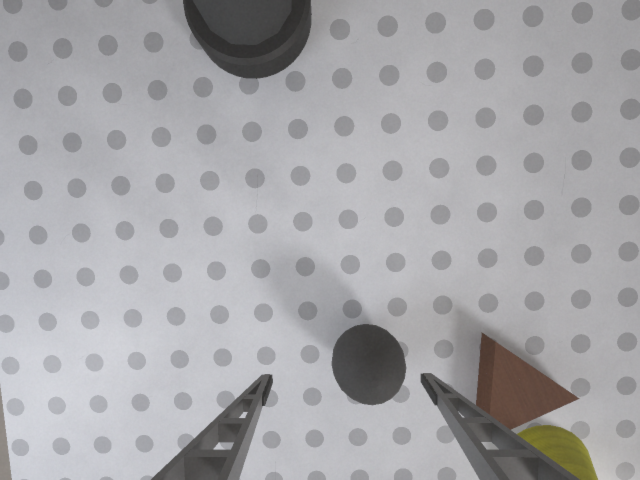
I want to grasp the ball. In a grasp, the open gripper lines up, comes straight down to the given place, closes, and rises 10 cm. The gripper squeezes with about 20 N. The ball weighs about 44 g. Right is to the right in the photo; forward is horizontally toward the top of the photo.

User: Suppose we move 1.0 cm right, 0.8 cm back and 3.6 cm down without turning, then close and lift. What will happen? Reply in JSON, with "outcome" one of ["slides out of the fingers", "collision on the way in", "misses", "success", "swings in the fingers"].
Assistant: {"outcome": "success"}

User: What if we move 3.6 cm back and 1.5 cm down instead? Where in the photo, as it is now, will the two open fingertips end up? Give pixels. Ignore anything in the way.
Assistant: [278, 419] and [410, 418]

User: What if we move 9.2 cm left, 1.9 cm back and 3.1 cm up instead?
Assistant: [59, 454] and [238, 454]
